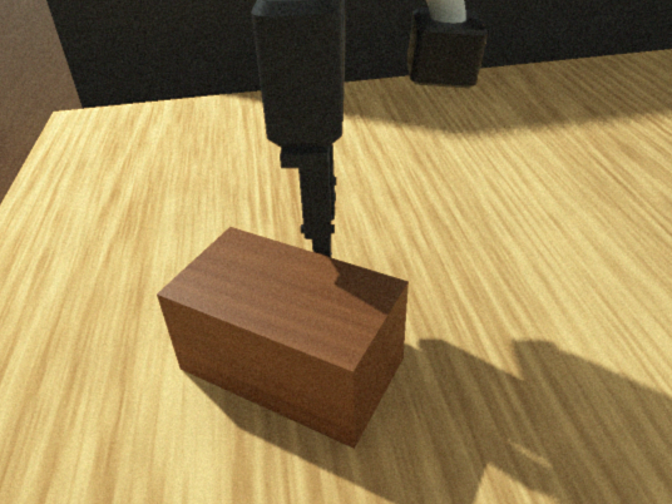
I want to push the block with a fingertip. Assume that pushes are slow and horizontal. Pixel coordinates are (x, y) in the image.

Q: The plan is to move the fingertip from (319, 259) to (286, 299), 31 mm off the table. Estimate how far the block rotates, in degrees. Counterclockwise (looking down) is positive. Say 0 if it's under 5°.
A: 12
